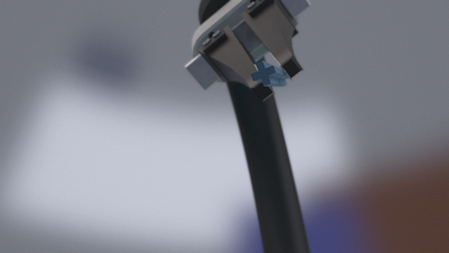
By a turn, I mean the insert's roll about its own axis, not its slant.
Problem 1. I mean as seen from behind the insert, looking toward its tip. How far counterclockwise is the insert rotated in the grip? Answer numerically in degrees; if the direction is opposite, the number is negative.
+17
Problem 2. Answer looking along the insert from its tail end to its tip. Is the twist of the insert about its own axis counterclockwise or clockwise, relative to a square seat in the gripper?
Counterclockwise
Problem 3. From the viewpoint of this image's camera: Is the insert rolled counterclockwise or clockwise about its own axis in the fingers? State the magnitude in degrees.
Clockwise, 17°
